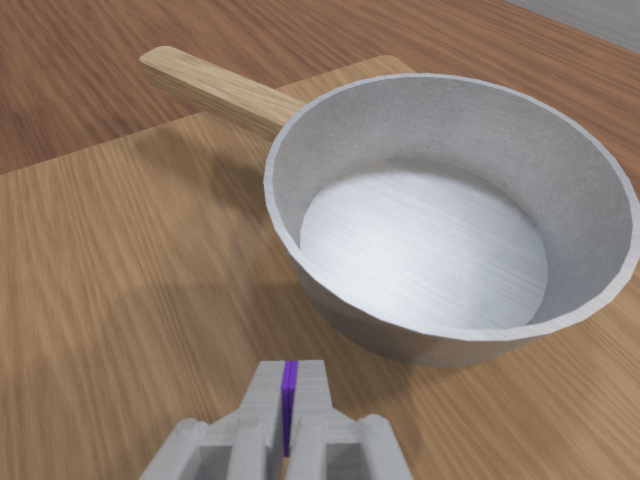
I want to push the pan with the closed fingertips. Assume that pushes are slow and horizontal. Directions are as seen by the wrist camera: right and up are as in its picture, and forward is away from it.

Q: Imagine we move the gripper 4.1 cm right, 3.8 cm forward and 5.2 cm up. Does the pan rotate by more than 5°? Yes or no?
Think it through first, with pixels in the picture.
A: The push goes from (292, 392) to (394, 237).
In the picture, it goes mostly up.
The center of mass is at (412, 214). Projected to the push's height, it's at (416, 198).
The push's line passes through the center of mass.
Pushing up, through the center of mass, slides it with almost no turn.
Answer: No
